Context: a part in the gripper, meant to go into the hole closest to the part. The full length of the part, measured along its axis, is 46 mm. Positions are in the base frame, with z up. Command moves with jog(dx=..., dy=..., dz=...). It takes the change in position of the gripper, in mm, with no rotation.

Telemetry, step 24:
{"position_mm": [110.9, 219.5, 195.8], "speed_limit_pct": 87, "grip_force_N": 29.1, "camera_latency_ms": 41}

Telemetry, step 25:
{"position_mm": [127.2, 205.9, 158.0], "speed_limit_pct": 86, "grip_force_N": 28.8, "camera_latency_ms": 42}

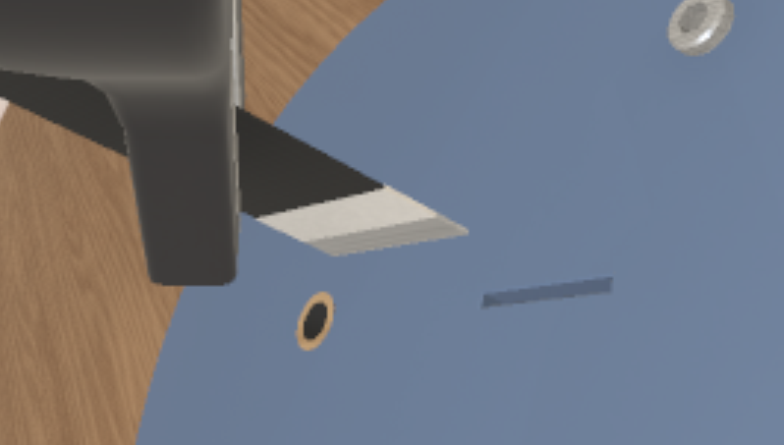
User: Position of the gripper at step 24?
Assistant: [110.9, 219.5, 195.8]
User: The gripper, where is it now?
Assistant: [127.2, 205.9, 158.0]
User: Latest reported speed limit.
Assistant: 86%
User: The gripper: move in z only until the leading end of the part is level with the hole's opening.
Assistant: jog(dx=0.0, dy=0.0, dz=-25.7)
